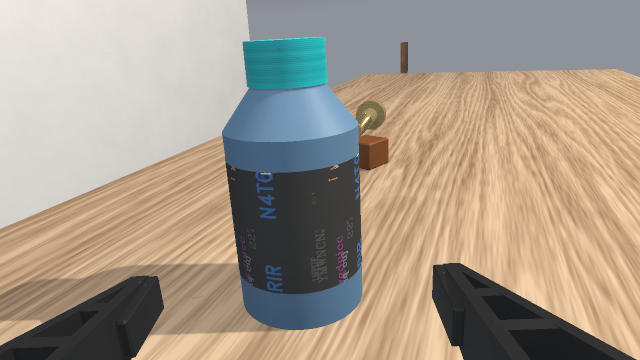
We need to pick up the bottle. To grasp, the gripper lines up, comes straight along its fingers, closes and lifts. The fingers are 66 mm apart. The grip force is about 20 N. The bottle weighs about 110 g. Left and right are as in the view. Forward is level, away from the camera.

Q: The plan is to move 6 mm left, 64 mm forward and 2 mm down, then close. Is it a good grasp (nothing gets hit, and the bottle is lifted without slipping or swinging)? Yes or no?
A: Yes

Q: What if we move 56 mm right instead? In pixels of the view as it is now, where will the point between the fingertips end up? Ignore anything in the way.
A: [527, 275]
